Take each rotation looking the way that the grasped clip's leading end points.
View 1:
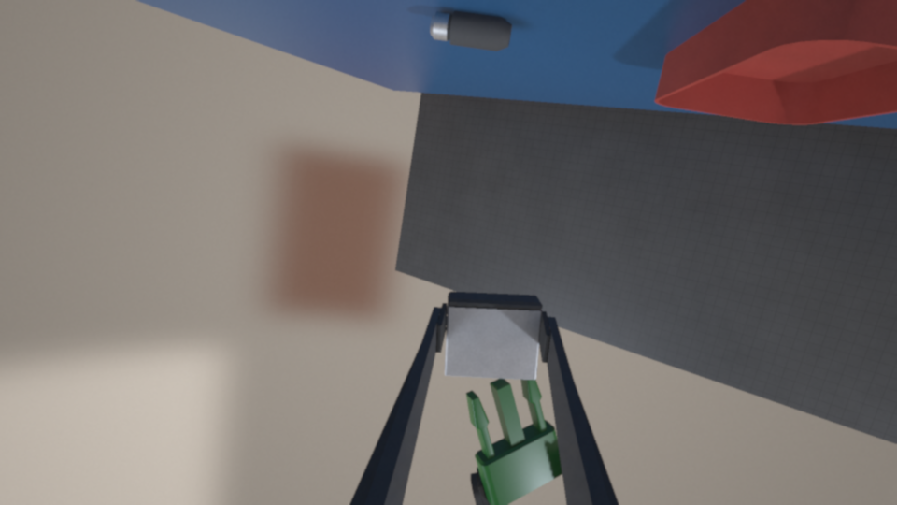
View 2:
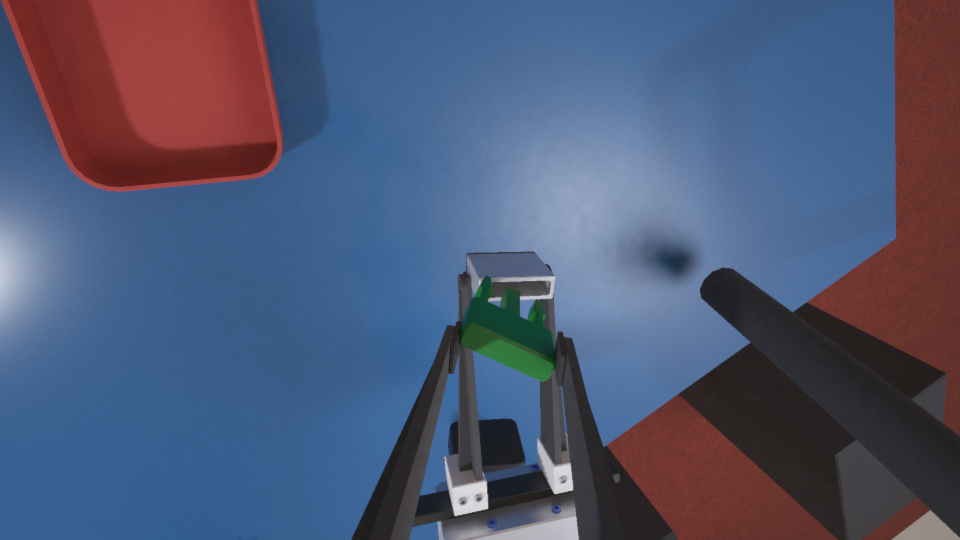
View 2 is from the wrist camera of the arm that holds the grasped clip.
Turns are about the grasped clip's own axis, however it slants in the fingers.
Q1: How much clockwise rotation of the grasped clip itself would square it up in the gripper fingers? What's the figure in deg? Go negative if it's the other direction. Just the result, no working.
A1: -21
